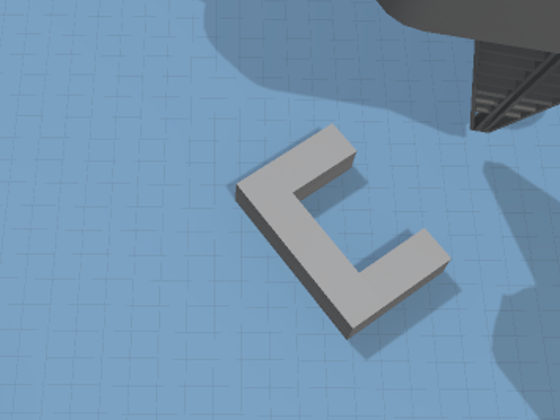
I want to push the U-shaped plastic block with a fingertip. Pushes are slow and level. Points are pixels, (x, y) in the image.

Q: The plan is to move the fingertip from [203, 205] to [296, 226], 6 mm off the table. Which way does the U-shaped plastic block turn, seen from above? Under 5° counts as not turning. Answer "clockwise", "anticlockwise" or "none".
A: clockwise
